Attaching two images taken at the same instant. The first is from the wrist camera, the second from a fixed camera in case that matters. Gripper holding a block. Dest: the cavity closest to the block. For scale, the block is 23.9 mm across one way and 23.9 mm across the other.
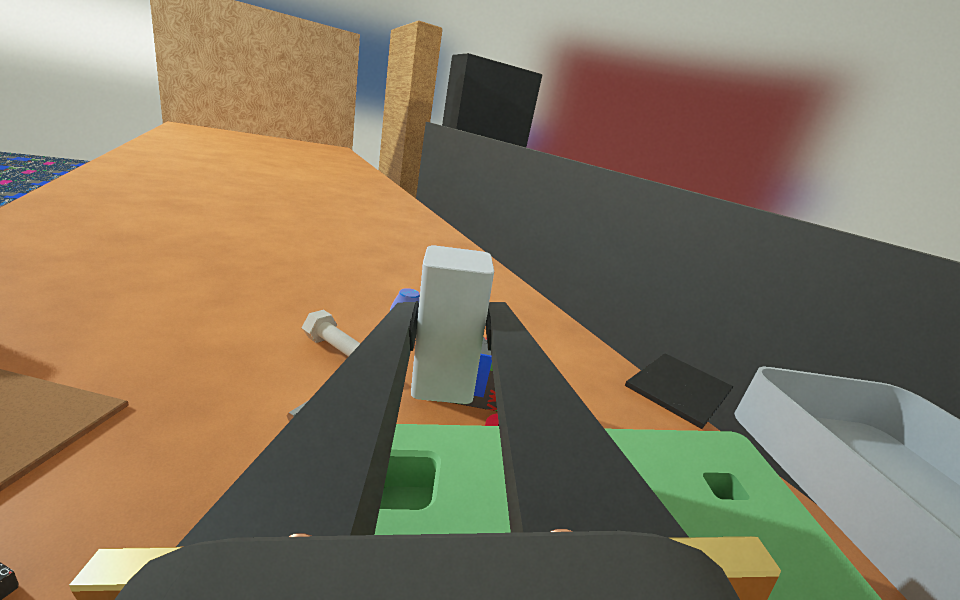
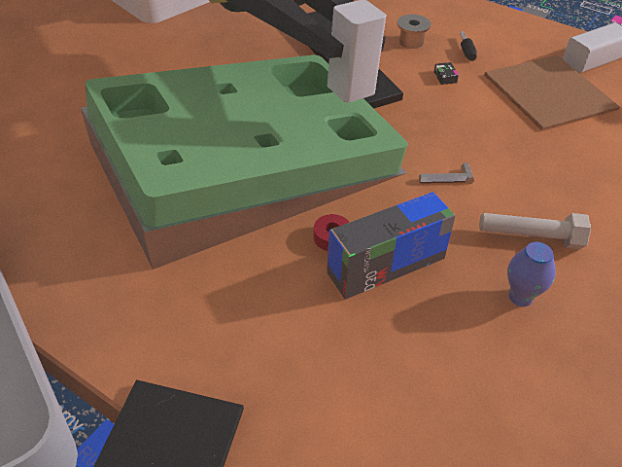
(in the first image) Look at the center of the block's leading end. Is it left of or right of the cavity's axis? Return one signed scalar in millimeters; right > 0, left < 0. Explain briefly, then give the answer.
Leading end at (443, 383), cavity at (401, 477)
Gap along the axis ≈ 38.2 mm
Pushed straight in, it lands at (444, 456)
Its miss has a component of 44.7 px right
Scale that way ≈ 2.38 px/mm
Offset = 44.7 / 2.38 = 18.8 mm
Final answer: 18.8

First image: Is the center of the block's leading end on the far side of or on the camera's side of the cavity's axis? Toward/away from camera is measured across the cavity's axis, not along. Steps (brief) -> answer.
The first image: leading end at (443, 383), cavity at (401, 477)
The second image: leading end at (350, 89), cavity at (350, 125)
Let g be the gap along the axis, d the offset away from the first image's camera, and s the offset to the right in the first image
s ≈ 18.8 mm
In the first image it looks 32.0 mm out along the axis: 0.7 g + 0.71 d - 0.05 s = 32.0
In the second image it looks 22.2 mm out along the axis: 0.85 g - 0.34 d - 0.4 s = 22.2
Solving: g = 38.4 mm, d = 8.6 mm
Final answer: far side

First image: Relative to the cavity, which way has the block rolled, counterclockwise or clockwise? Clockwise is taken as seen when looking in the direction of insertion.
counterclockwise

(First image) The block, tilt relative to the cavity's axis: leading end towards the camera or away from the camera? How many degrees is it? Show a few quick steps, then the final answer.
Leading end at (443, 383)
50 mm back along its center line: (458, 266)
If it were straight, that would be at (440, 264)
The difference has a component of 1.1 px towards the camera
At about 0.93 px/mm, that's 1.1 / 0.93 = 1.2 mm
Its tail end leans asin(1.2 / 50) = 1° that way, so its leading end points away from the camera
Final answer: away, 1°
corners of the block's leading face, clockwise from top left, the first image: (416, 364), (471, 370), (473, 405), (409, 399)
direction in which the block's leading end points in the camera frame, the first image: [-0.14, 0.91, 0.40]
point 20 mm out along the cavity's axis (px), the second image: (356, 101)
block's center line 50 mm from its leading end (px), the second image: (359, 16)
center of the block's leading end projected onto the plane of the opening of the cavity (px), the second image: (339, 139)
